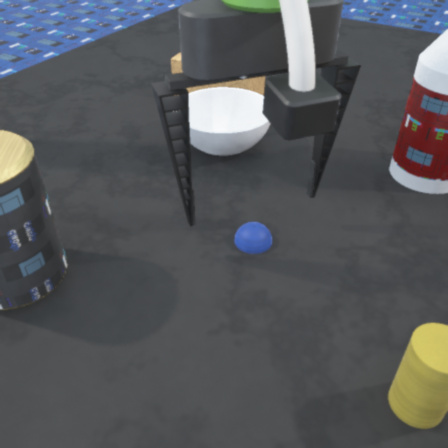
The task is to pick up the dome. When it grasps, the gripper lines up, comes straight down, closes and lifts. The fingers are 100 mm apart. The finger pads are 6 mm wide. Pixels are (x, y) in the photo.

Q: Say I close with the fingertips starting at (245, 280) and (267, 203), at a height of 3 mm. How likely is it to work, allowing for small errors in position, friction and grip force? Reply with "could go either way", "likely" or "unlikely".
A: likely
